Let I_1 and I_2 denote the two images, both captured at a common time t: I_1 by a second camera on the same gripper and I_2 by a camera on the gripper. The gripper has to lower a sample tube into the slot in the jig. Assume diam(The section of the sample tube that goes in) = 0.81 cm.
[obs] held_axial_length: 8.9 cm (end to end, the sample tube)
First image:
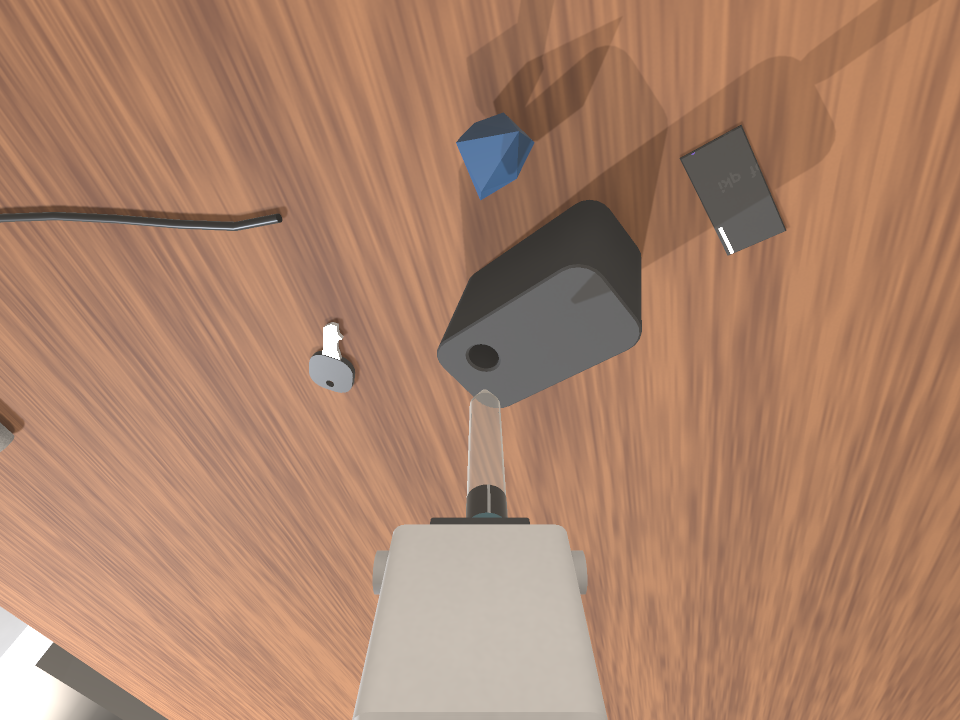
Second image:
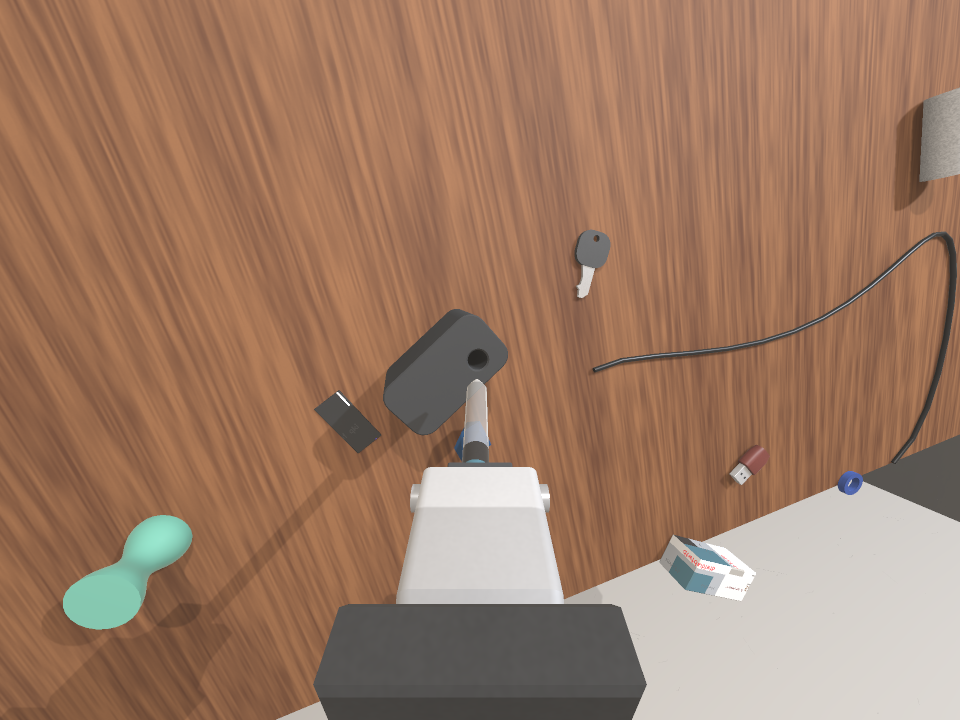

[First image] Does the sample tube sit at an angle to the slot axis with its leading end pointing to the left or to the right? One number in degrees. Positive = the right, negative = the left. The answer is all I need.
-9
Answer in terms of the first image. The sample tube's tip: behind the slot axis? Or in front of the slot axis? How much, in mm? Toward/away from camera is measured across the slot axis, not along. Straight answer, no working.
In front, 5.7 mm
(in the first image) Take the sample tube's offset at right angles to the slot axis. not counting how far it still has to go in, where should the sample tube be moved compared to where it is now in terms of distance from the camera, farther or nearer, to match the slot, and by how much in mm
farther, 5.7 mm
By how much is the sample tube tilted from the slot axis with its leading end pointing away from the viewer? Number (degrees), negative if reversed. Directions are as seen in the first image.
17
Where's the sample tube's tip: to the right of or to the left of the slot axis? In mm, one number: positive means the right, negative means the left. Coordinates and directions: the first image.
3.6
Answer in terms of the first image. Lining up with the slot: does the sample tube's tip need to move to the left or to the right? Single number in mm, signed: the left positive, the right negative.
3.6
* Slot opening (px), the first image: [483, 358]
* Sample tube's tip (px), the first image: [484, 392]
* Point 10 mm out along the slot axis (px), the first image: [475, 379]
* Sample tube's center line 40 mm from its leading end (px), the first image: [486, 486]
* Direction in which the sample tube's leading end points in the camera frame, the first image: [0.00, -0.44, 0.90]
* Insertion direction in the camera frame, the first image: [0.22, -0.63, 0.74]
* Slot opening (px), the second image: [477, 360]
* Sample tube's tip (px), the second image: [476, 381]
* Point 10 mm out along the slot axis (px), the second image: [482, 364]
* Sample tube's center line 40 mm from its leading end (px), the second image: [475, 442]
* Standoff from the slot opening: 19.8 mm
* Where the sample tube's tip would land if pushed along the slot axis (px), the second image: [468, 370]
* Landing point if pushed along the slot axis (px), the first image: [498, 348]
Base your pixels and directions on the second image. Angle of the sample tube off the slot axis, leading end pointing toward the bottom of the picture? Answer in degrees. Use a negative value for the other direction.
-14
